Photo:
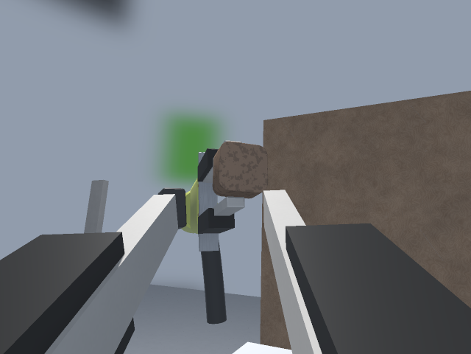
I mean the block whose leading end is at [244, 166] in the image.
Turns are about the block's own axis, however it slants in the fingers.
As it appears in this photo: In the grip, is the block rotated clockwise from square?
yes
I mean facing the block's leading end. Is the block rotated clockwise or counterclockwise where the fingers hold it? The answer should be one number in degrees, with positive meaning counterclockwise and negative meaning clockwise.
-4
